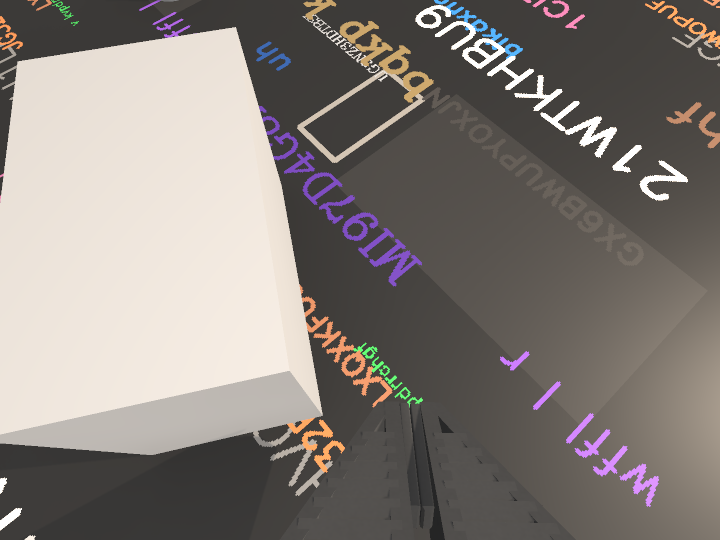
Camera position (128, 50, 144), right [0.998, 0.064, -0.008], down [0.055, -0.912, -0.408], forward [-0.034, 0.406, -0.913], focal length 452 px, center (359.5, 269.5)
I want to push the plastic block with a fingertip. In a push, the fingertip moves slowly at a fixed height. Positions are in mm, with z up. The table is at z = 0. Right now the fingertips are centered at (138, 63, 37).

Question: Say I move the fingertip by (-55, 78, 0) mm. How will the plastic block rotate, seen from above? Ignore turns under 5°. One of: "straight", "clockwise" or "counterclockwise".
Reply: counterclockwise

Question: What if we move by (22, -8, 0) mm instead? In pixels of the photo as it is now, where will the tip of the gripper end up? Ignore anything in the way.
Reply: (508, 454)

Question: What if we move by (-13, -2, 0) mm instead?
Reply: (349, 417)

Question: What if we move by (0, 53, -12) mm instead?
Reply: (408, 234)

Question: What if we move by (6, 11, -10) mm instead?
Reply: (430, 374)

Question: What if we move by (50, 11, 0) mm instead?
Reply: (621, 374)

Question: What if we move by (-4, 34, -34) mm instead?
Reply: (388, 315)

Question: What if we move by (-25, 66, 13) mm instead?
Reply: (322, 137)
